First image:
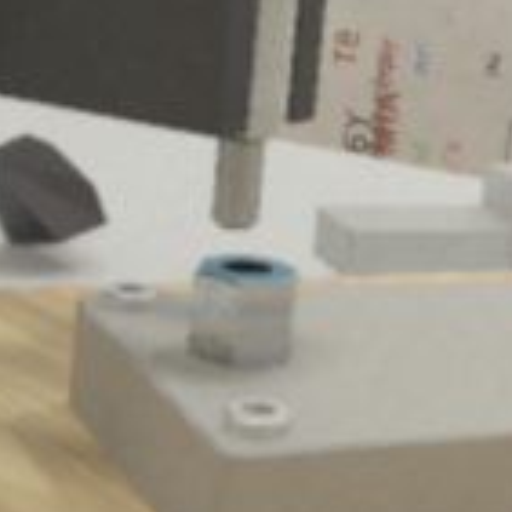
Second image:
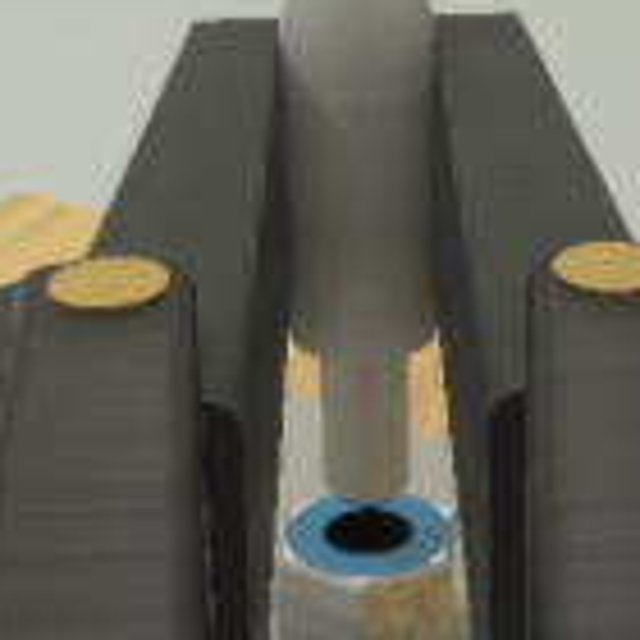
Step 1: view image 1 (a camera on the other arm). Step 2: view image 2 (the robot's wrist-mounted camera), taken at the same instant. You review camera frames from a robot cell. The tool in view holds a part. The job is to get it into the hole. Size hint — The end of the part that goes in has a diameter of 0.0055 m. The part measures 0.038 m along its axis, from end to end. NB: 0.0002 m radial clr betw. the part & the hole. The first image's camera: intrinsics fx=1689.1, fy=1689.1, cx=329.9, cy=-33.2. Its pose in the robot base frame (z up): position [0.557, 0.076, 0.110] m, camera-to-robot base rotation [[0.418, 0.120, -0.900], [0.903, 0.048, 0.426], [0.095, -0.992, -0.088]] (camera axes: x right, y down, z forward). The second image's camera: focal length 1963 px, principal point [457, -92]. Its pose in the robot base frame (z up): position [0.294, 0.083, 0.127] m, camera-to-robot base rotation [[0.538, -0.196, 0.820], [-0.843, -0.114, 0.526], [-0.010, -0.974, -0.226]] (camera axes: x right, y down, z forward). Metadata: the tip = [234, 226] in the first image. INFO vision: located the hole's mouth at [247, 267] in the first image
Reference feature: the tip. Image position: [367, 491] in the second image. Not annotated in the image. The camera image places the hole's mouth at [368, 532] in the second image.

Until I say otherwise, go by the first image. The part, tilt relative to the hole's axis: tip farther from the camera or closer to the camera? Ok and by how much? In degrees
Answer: 0°
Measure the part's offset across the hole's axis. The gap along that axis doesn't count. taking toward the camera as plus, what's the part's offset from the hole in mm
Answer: -1.2 mm
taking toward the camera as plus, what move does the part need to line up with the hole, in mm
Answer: +1.2 mm
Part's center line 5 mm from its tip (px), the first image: [238, 183]
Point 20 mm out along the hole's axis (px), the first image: [264, 91]
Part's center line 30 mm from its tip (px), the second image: [357, 35]
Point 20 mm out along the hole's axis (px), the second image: [361, 243]
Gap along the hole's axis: 4.2 mm
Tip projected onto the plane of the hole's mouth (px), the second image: [368, 551]
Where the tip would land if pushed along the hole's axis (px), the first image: [230, 263]
